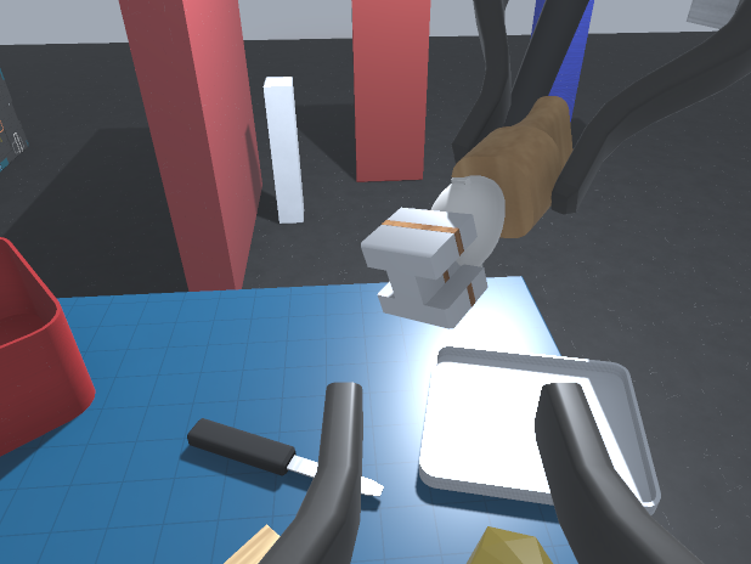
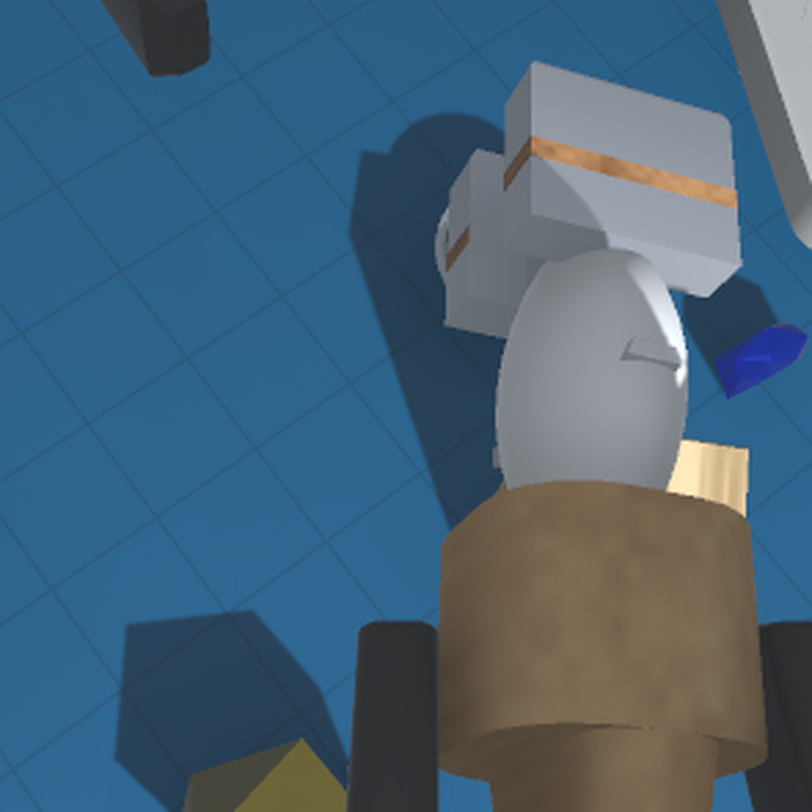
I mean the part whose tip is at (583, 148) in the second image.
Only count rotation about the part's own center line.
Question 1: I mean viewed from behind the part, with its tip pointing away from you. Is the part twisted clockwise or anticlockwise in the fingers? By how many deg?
clockwise, 20°
